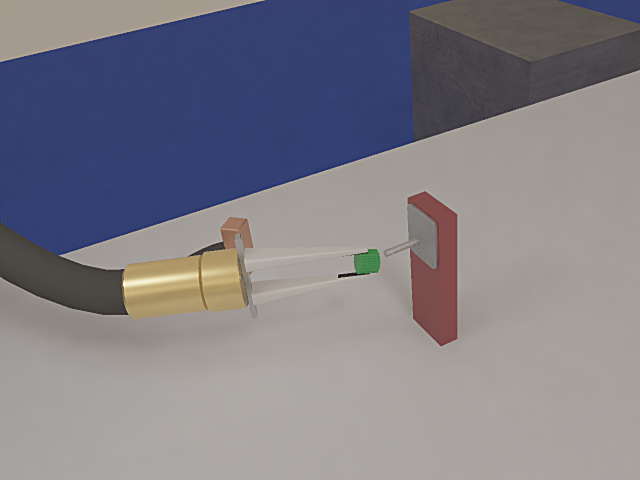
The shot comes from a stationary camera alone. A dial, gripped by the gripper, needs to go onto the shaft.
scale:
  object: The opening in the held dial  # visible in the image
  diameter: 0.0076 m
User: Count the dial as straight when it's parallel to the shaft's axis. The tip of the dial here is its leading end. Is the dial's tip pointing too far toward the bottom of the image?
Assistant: Yes
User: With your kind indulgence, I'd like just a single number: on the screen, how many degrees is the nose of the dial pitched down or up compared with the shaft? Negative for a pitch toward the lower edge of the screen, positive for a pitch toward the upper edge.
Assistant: -18°
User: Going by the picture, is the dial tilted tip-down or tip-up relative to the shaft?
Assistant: tip-down
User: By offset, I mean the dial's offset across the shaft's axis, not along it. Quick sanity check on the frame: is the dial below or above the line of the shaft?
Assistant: Below
